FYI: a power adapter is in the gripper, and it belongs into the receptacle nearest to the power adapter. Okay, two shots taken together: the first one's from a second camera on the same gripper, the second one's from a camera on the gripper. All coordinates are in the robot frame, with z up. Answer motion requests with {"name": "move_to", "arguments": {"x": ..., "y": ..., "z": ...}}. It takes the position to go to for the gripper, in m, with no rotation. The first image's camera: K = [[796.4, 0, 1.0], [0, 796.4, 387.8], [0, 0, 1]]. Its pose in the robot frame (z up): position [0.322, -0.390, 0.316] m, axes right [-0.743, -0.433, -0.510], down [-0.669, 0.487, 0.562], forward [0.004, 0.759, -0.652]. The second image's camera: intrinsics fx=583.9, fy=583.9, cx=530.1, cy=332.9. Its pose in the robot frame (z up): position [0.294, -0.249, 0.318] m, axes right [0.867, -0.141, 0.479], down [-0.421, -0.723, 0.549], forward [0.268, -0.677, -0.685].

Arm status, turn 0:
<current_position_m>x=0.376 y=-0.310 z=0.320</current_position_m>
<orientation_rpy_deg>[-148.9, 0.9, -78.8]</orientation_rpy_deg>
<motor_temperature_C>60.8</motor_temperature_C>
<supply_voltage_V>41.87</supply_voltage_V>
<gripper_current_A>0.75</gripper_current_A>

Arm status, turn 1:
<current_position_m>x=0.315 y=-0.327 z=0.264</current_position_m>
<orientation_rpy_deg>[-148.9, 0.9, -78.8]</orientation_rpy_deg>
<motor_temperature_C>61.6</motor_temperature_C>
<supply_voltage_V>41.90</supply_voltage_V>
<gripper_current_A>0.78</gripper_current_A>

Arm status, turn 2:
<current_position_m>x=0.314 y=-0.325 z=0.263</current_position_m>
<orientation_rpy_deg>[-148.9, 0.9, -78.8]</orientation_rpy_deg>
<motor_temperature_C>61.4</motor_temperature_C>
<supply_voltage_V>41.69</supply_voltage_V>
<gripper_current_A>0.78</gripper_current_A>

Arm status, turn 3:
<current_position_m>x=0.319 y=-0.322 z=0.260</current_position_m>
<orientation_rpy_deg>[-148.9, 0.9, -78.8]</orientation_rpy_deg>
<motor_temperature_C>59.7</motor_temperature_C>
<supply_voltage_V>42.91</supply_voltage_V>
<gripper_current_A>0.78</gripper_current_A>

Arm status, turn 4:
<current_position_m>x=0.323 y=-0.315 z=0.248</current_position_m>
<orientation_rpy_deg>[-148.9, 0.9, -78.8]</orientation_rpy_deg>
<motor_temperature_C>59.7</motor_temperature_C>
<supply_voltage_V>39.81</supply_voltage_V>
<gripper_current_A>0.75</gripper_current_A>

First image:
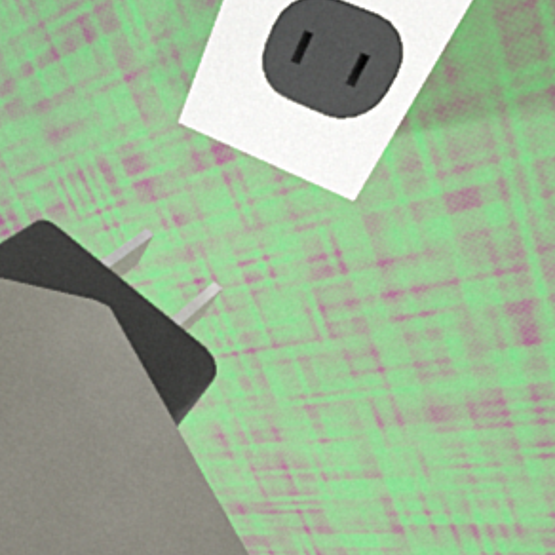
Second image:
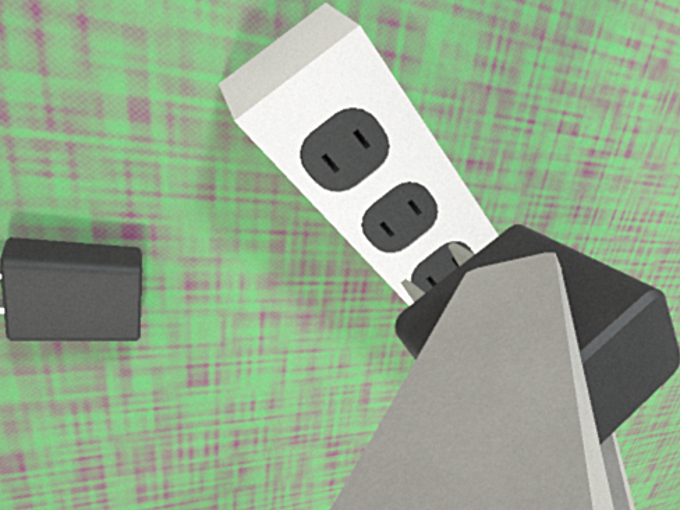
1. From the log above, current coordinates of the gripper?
x=0.323 y=-0.315 z=0.248
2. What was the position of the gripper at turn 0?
x=0.376 y=-0.310 z=0.320
